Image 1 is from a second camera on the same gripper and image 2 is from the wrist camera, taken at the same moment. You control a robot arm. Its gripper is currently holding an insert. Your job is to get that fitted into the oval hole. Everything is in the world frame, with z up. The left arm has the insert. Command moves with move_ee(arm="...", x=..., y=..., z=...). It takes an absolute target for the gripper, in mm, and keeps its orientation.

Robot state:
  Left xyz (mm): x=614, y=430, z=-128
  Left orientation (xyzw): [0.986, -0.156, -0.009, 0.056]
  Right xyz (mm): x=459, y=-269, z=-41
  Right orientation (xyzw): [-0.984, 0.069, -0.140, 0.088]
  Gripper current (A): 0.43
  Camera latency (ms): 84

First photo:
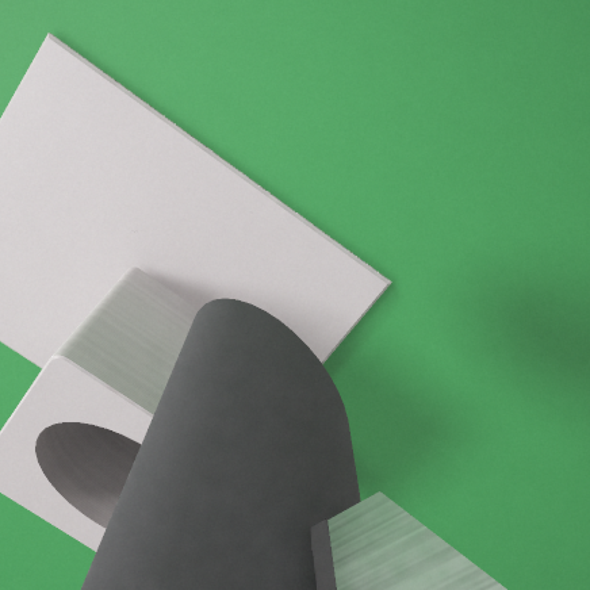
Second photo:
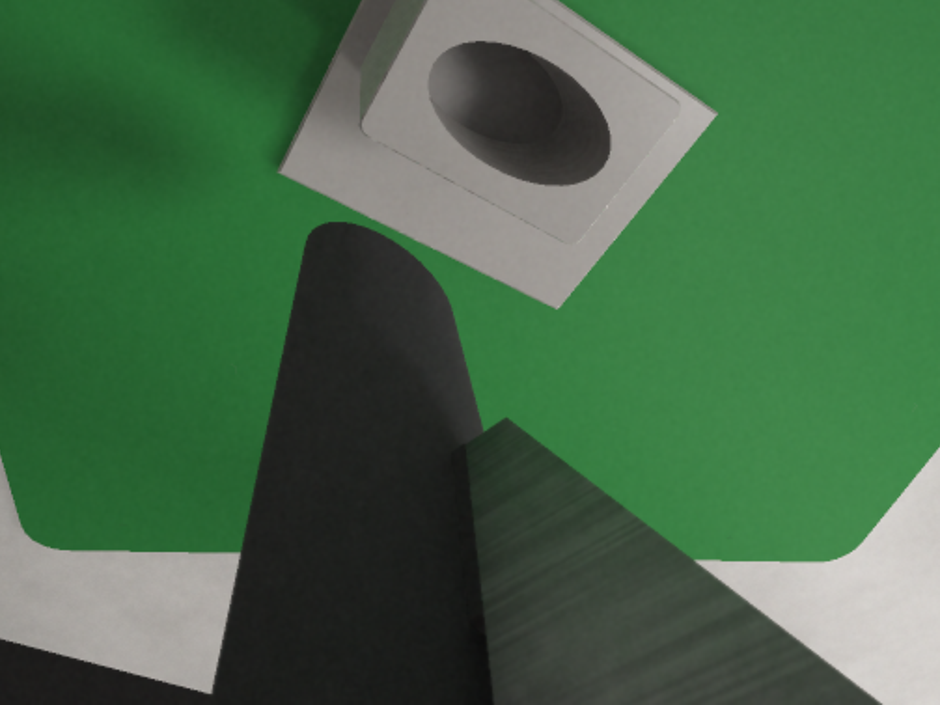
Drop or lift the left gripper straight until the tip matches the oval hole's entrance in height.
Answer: move_ee(arm="left", x=614, y=430, z=-137)
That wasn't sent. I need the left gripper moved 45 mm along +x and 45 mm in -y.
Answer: move_ee(arm="left", x=659, y=385, z=-128)
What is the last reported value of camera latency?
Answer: 84 ms
